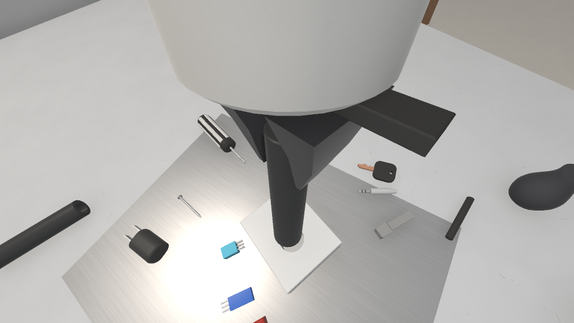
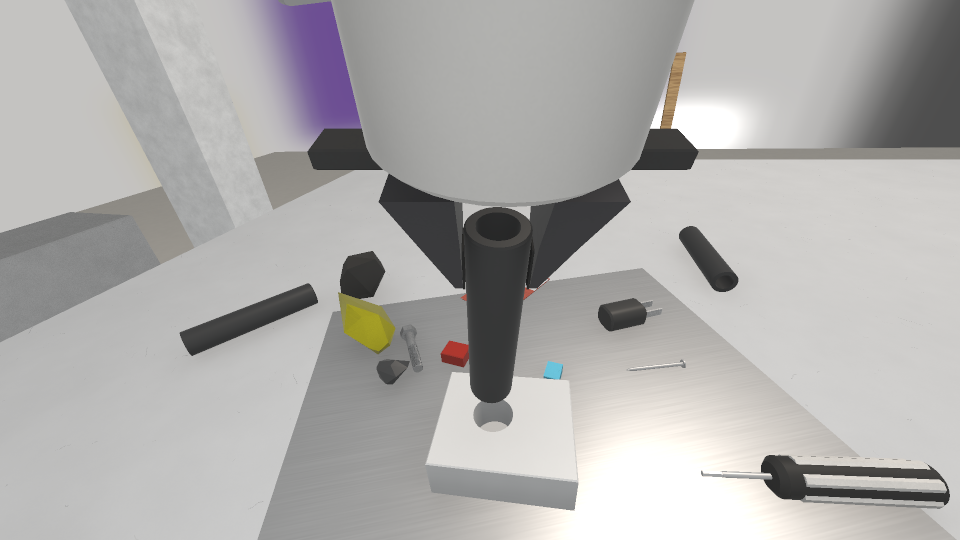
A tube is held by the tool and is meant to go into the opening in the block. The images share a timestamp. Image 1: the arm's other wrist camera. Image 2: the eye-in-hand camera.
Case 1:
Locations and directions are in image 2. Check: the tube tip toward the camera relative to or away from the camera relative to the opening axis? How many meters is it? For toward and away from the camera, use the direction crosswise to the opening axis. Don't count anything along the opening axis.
0.000 m
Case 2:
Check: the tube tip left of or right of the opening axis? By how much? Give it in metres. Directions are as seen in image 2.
0.000 m
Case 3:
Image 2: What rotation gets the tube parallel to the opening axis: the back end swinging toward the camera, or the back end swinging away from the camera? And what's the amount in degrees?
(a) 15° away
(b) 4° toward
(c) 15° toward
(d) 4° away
a
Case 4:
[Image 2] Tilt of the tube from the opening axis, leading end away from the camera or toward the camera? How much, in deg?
away, 15°
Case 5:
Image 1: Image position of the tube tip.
[287, 233]
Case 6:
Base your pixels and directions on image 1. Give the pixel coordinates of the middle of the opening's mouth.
[291, 238]
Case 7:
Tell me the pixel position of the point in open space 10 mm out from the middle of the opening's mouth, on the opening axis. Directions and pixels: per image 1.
[290, 236]
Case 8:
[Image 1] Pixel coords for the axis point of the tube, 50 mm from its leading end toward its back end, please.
[288, 200]
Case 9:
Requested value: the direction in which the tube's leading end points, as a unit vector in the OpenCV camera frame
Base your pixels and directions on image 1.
[0.00, 0.68, 0.73]
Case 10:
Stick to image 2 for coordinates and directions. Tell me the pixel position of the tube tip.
[490, 382]
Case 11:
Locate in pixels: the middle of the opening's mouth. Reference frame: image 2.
[493, 413]
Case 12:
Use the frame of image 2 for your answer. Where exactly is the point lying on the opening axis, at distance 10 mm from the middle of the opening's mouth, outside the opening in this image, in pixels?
[492, 402]
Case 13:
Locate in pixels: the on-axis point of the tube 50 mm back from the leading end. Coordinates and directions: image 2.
[493, 330]
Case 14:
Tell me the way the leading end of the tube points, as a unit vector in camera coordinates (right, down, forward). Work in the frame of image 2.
[0.00, 0.71, 0.71]
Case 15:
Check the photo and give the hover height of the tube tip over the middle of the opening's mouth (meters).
0.026 m
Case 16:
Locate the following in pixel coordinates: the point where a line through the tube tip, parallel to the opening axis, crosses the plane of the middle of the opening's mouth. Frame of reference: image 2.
[492, 413]
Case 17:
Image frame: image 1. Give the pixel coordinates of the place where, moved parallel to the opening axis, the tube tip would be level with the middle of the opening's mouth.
[291, 238]
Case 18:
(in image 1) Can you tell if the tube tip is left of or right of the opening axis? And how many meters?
0.000 m
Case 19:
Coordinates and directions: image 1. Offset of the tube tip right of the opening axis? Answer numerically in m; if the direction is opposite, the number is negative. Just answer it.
0.000
